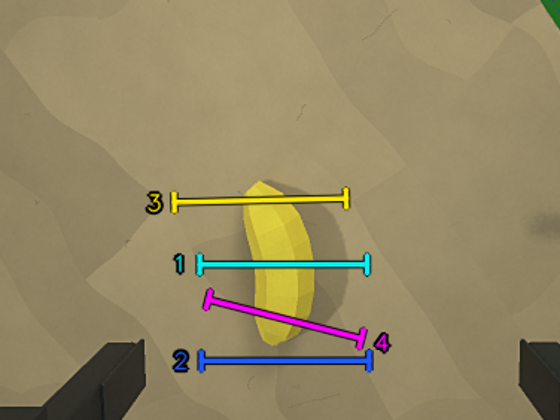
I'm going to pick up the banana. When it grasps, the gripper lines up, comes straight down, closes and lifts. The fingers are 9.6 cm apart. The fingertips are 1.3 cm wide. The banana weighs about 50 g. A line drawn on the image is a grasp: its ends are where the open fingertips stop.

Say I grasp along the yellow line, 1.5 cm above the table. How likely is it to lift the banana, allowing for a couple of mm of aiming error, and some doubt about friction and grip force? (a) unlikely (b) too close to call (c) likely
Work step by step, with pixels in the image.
Open fingertips: (174, 202) and (346, 198)
Way in: clear.
The fingers overlap it by 1.1 cm from their tips.
They meet a corner or a slope.
That's too steep for friction to hold.
Answer: a
